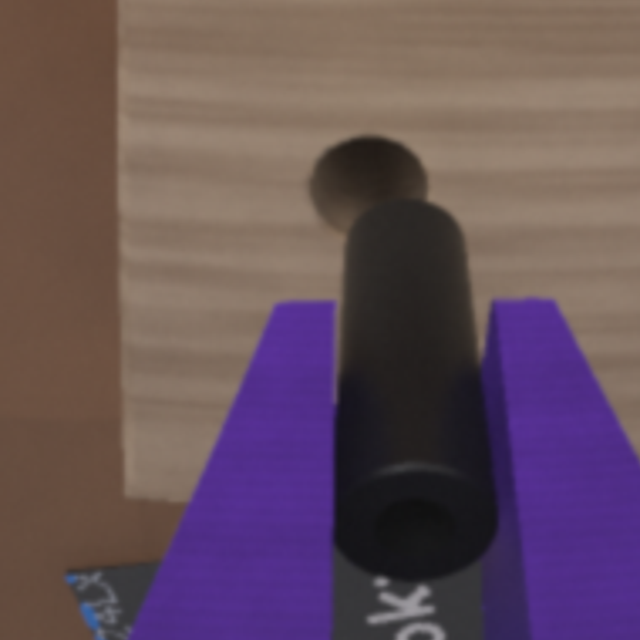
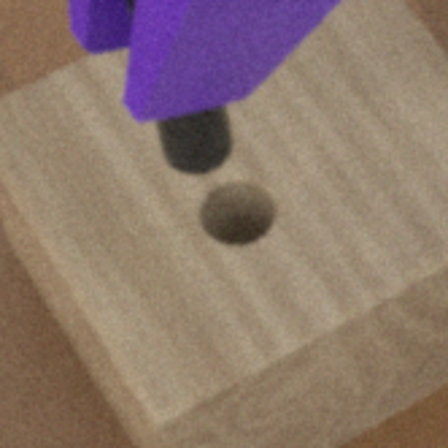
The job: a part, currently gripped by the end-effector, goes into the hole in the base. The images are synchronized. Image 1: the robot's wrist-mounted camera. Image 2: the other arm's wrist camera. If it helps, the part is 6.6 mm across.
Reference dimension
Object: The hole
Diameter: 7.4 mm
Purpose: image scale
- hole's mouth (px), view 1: (369, 190)
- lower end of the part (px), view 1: (405, 250)
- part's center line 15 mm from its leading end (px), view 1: (410, 403)
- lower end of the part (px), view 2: (197, 144)
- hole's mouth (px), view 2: (237, 211)
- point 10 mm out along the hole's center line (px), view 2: (226, 156)
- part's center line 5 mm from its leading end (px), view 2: (191, 115)
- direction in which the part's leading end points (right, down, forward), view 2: [-0.06, 0.51, 0.86]
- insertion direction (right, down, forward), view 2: [-0.06, 0.52, 0.85]
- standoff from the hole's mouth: 11 mm
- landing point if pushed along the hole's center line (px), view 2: (211, 207)
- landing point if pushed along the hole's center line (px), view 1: (399, 164)
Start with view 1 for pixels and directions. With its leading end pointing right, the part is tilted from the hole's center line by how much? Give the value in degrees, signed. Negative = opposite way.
1
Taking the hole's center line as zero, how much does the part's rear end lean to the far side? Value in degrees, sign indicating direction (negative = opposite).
0
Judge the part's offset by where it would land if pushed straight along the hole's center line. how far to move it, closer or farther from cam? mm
farther, 2 mm
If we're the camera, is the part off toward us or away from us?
toward us
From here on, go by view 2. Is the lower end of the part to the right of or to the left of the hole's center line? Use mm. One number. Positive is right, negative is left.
-2
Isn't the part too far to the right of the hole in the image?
No
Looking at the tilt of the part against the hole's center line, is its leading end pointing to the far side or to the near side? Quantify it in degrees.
1° to the far side
